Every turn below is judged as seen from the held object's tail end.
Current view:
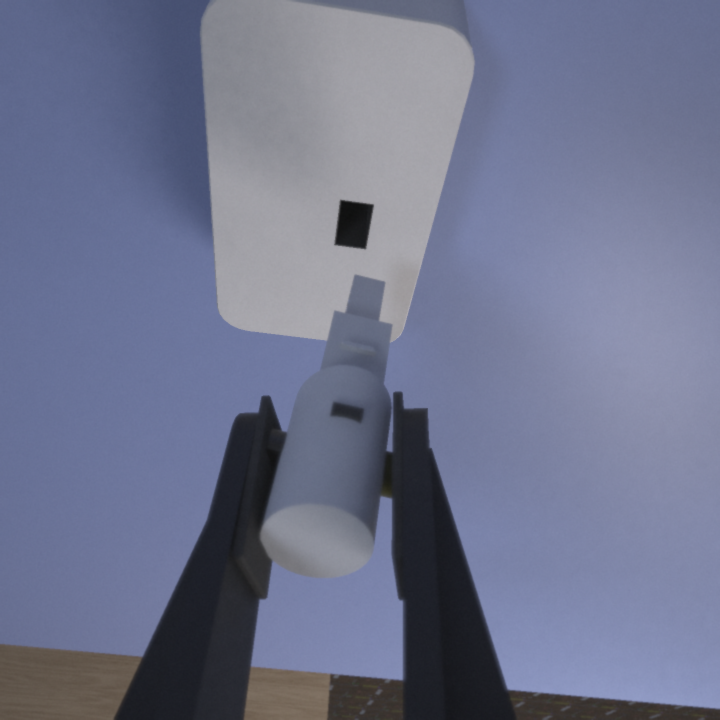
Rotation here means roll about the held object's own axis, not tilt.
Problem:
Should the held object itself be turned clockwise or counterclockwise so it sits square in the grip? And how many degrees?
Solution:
Counterclockwise, 17°
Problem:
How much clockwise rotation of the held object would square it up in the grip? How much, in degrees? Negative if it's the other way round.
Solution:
-17
